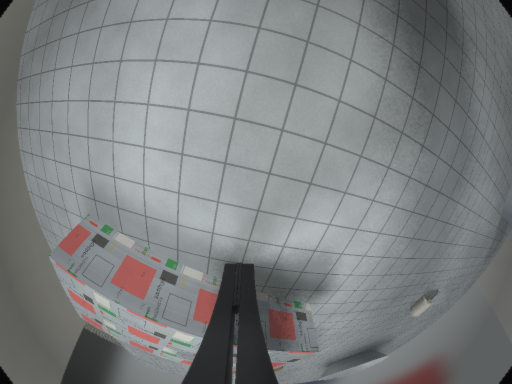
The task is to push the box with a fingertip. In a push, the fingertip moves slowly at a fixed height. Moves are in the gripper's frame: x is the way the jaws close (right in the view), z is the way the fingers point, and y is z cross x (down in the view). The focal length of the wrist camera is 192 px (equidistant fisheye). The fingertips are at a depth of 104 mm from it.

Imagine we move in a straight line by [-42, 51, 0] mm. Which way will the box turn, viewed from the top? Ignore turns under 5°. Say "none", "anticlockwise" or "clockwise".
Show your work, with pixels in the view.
The push goes from [240, 268] to [192, 306].
In the view, it goes mostly left.
The center of mass is at [179, 325]. Projected to the push's height, it's at [182, 314].
The push's line passes through the center of mass.
Pushing left, through the center of mass, slides it with almost no turn.
Answer: none
